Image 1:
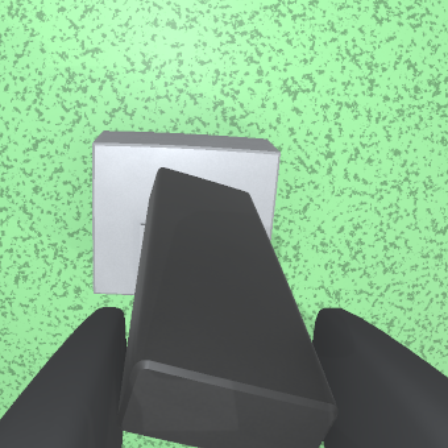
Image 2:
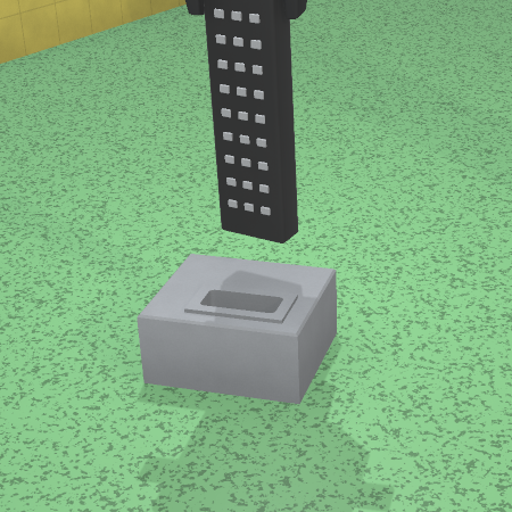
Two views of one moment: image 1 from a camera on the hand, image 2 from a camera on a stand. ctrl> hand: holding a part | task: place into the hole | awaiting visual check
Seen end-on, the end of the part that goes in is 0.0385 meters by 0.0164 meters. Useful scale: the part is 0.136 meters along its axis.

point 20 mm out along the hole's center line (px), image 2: [239, 265]
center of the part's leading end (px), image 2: [259, 231]
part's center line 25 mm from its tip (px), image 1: [202, 217]

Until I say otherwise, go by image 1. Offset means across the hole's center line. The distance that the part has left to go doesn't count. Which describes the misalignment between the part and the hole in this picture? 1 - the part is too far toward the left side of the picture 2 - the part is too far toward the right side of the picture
2

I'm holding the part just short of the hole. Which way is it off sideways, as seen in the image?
Right.
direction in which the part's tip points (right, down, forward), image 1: [0.00, -0.49, 0.87]

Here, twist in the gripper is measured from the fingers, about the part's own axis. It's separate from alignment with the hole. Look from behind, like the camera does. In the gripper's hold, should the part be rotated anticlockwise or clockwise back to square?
It should be rotated anticlockwise by 17 degrees.
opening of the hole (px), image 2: [241, 301]

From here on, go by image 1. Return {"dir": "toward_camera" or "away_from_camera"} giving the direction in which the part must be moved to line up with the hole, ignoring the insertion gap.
{"dir": "away_from_camera"}

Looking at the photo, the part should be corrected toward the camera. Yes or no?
No
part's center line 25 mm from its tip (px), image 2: [257, 186]

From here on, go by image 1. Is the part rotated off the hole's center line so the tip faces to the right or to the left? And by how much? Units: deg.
0°

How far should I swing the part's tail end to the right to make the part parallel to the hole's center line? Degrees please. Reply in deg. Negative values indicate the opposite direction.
0

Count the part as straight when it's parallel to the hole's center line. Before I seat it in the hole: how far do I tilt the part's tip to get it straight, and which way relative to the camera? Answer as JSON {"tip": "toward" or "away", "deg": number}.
{"tip": "away", "deg": 2}

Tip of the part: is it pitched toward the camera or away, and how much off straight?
Toward, 2°

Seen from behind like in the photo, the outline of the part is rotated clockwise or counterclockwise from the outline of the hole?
clockwise

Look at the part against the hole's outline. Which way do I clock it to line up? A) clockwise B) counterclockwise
B
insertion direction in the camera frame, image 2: [0.02, 0.87, 0.49]
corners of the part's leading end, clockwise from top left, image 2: [222, 229], [237, 218], [297, 232], [283, 244]
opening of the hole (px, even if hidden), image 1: [194, 256]
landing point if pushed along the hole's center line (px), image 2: [261, 271]
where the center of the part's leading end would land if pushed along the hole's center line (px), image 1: [197, 184]
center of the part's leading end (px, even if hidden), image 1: [199, 197]
